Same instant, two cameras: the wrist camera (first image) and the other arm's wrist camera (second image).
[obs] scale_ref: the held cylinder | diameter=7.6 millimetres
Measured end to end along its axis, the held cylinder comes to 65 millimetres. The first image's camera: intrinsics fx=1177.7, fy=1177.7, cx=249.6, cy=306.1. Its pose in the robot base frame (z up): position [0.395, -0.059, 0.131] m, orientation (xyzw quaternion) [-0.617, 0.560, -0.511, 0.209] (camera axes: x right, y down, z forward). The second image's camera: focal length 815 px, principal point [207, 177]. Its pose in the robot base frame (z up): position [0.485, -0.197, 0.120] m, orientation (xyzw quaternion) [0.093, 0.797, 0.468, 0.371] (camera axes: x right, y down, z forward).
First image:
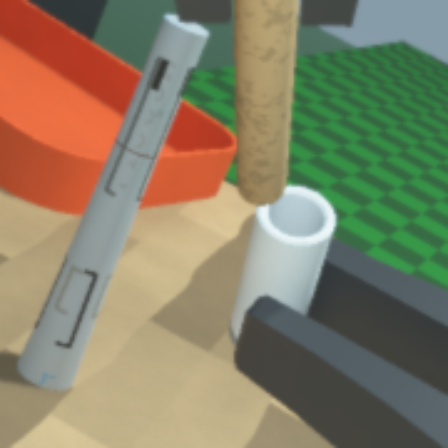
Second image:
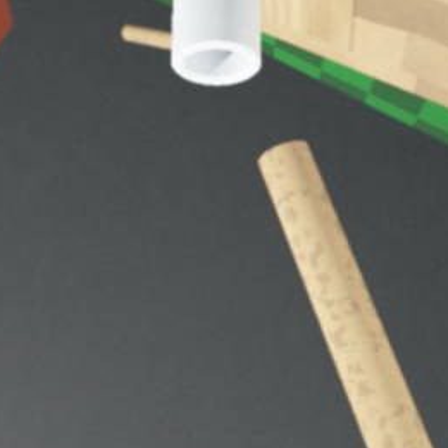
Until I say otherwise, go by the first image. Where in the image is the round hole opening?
[296, 213]
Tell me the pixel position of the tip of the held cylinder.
[261, 184]
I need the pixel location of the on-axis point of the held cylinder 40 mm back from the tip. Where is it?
[265, 33]
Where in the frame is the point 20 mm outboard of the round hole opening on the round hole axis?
[320, 125]
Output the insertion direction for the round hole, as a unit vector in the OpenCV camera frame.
[-0.15, 0.61, 0.78]
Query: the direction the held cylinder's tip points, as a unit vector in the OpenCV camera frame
[0.00, 0.36, 0.93]
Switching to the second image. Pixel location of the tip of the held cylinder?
[283, 154]
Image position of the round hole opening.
[216, 65]
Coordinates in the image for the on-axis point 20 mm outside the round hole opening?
[214, 192]
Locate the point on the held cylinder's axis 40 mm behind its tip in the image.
[389, 422]
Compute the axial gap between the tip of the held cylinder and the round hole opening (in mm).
12.8 mm
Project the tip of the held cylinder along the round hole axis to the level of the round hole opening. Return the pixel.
[281, 75]
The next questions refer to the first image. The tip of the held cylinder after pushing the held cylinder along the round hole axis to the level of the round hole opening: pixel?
[248, 239]
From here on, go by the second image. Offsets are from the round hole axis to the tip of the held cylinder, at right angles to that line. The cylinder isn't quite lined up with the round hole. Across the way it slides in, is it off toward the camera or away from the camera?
away
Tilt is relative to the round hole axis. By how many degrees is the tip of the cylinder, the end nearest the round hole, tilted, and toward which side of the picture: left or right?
19.1° to the left
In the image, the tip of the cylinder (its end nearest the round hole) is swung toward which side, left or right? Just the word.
left
